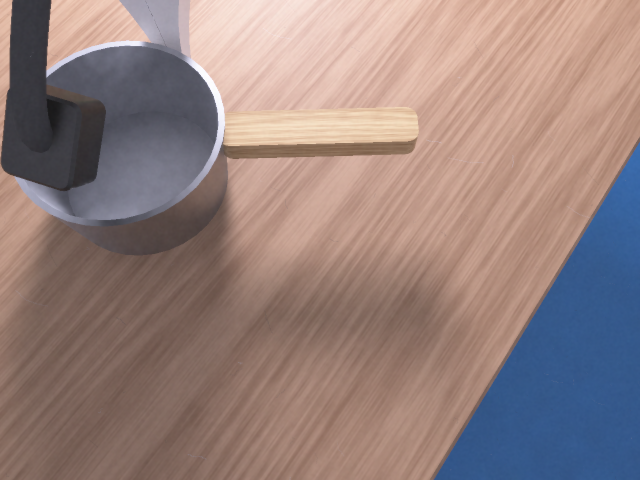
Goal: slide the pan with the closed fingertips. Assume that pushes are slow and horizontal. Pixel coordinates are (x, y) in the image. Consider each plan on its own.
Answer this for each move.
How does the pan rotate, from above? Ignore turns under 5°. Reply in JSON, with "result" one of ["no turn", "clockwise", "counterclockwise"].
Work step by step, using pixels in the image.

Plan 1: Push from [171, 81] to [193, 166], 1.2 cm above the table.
Center of mass: [148, 160]
Looking along the push, its line passes 2.4 cm left of the center of mass.
Pushing on the left turns it clockwise.
Answer: {"result": "clockwise"}

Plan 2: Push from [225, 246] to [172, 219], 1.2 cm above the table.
Center of mass: [148, 160]
Looking along the push, its line passes 2.2 cm left of the center of mass.
Pushing on the left turns it clockwise.
Answer: {"result": "clockwise"}

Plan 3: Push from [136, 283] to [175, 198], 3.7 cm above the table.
Center of mass: [148, 160]
Looking along the push, its line passes 3.0 cm right of the center of mass.
Pushing on the right turns it counterclockwise.
Answer: {"result": "counterclockwise"}

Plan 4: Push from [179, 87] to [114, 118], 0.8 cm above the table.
Center of mass: [148, 160]
Looking along the push, its line passes 5.0 cm right of the center of mass.
Pushing on the right turns it counterclockwise.
Answer: {"result": "counterclockwise"}
